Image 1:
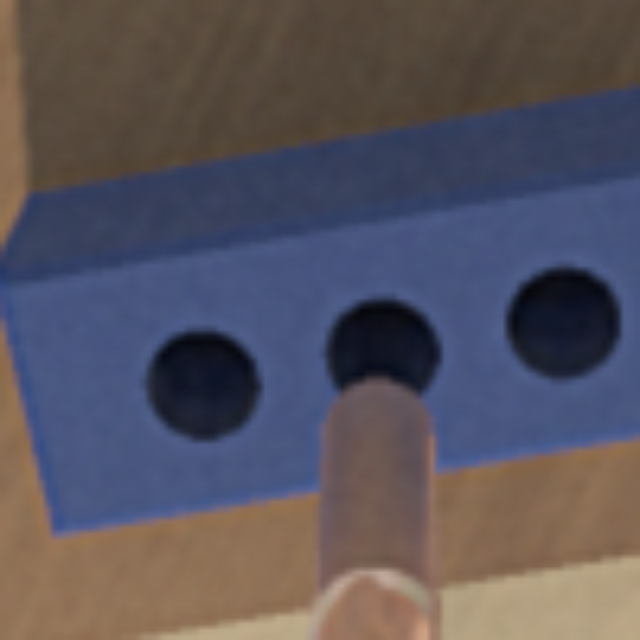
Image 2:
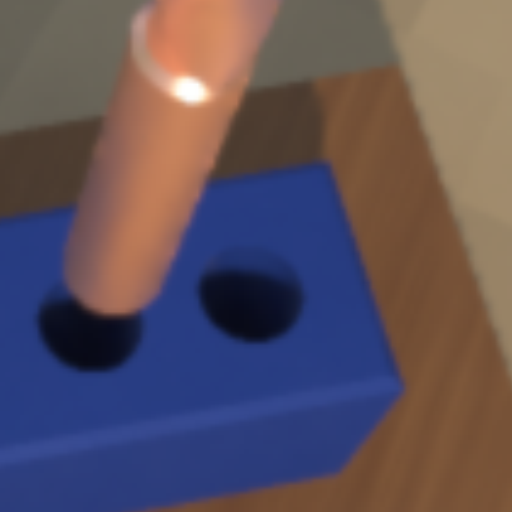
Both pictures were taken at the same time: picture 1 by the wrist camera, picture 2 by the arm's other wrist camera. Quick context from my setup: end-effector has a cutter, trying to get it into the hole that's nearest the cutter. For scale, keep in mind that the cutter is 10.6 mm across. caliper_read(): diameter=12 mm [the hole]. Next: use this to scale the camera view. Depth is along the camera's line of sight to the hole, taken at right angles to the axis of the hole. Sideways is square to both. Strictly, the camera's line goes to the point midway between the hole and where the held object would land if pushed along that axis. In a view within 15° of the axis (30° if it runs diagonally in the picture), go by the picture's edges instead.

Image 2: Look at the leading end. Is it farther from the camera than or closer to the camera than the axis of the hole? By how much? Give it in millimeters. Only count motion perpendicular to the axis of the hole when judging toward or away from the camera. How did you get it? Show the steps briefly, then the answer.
Image 2: leading end at (112,270), hole at (90,323)
Image 1: leading end at (378,430), hole at (382,354)
Let g be the gap along the axis, d the offset away from image 2's camera, and s the offset to the right in image 2
s ≈ 0.3 mm
In image 2 it looks 6.0 mm out along the axis: 0.37 g + 0.93 d = 6.0
In image 1 it looks 7.3 mm out along the axis: 0.28 g - 0.89 d + 0.35 s = 7.3
Solving: g = 20.4 mm, d = -1.7 mm
Final answer: closer, 1.7 mm
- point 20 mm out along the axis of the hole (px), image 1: (382,413)
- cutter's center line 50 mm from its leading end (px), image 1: (375,618)
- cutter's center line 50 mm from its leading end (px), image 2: (189,56)
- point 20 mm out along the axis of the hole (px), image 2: (113,257)
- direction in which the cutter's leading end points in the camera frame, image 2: [0.00, 0.44, 0.90]
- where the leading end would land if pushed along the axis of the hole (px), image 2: (88,336)
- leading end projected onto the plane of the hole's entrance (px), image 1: (379,370)
